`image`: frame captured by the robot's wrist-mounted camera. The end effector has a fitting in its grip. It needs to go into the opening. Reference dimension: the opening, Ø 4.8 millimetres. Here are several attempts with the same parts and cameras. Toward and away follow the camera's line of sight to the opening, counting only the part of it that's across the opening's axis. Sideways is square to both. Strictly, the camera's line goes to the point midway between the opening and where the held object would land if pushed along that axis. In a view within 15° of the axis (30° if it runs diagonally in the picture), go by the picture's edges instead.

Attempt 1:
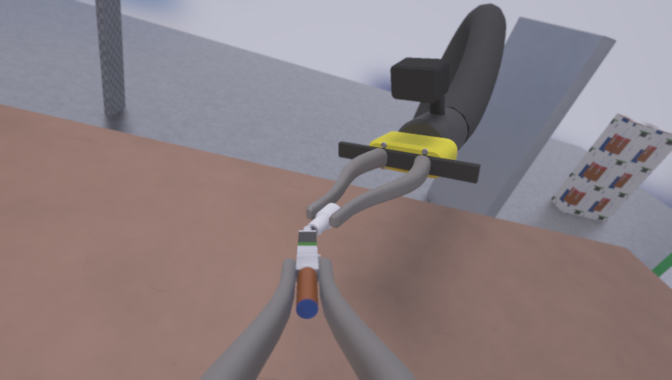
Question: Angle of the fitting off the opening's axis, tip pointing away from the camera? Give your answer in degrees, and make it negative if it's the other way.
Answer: +31
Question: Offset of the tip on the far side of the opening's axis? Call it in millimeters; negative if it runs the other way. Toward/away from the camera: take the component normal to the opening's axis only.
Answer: +1.6
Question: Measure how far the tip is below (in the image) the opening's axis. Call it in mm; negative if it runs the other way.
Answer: -2.3
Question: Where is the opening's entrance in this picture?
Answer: (313, 230)

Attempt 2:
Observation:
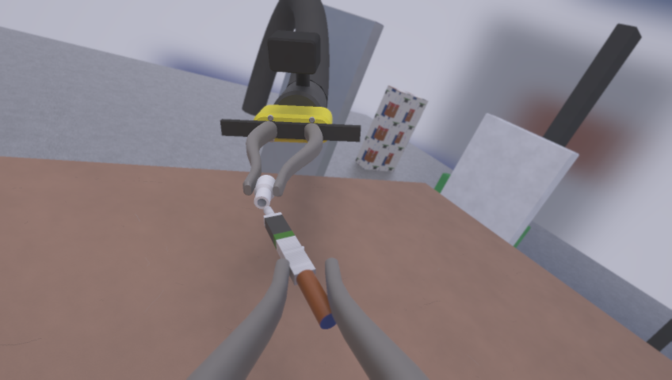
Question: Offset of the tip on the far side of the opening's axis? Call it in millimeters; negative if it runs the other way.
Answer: -1.6
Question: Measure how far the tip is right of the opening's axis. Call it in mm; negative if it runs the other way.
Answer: +3.4
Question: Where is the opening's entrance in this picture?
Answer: (261, 202)

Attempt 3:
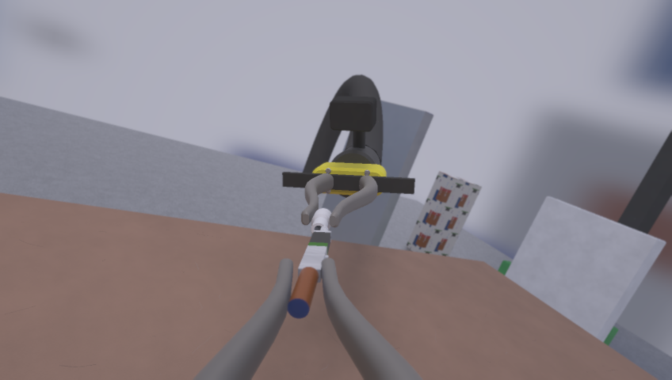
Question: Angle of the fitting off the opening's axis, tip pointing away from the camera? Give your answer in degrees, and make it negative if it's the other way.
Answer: 0
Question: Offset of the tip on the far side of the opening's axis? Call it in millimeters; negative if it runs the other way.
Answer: -1.9
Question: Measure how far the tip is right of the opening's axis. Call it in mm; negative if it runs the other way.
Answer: +2.9
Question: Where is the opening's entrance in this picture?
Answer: (318, 229)

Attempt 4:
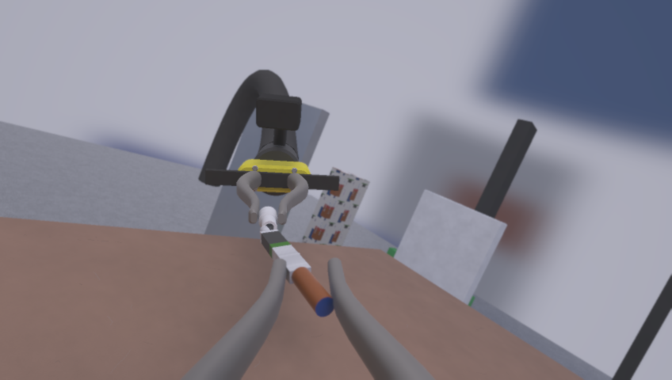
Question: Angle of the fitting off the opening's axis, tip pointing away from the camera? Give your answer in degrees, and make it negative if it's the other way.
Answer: -2
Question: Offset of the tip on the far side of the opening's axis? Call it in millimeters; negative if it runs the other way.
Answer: -3.5
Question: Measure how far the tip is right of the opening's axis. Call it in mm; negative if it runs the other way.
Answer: -2.8
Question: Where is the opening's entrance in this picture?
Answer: (269, 227)

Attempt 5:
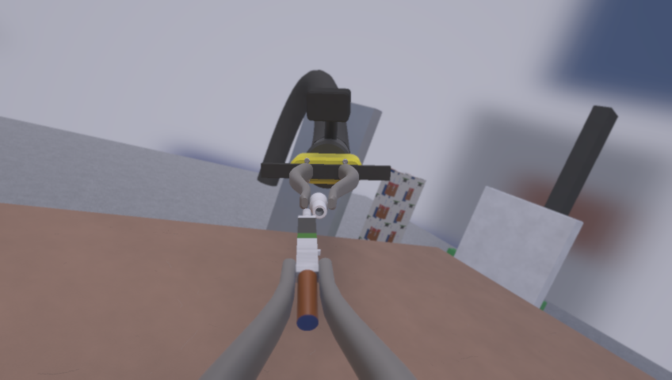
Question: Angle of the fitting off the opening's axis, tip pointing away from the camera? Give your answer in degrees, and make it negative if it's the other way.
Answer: -12
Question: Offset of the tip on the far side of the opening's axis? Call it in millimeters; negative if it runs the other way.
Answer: -3.7
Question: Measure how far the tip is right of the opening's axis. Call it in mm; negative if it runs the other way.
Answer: -6.6
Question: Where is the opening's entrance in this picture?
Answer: (319, 211)

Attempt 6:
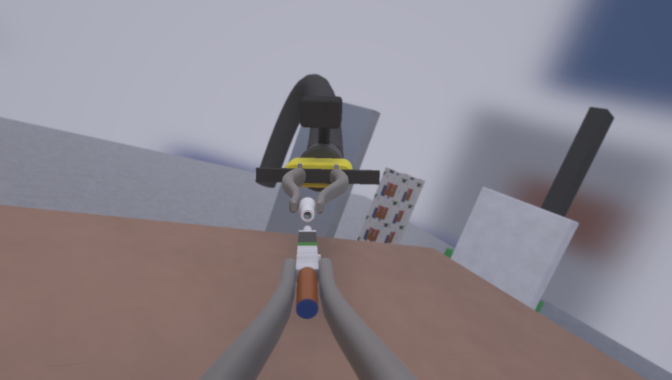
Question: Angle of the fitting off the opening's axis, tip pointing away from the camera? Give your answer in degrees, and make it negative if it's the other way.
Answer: 0
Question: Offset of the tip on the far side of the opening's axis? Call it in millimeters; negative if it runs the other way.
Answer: 0.0
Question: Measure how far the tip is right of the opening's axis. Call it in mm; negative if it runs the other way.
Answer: 0.0
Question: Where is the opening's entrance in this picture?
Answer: (307, 215)

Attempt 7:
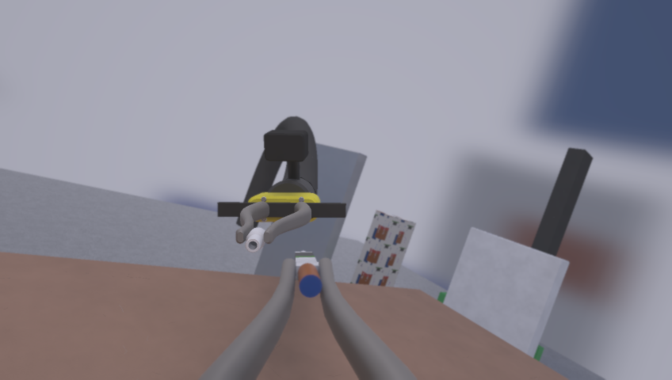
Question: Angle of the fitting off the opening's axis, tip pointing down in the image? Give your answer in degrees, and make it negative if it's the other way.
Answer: +8
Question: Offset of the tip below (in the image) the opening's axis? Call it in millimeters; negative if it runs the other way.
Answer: +2.2
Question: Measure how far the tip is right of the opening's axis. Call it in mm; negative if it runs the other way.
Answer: +27.2
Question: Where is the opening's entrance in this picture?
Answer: (252, 245)

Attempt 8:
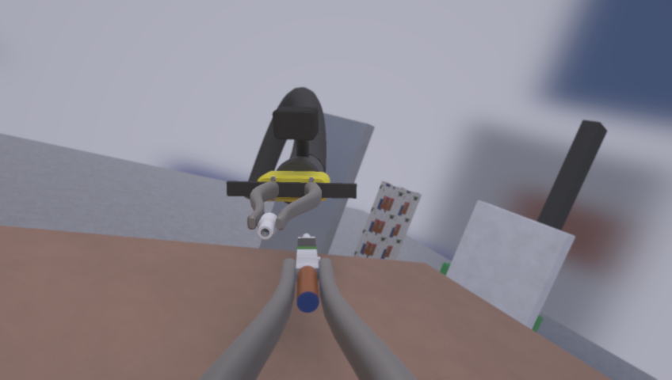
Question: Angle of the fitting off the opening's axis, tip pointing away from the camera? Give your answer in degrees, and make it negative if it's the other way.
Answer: +3
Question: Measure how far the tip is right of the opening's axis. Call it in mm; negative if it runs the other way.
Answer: +21.7
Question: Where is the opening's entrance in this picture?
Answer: (264, 232)
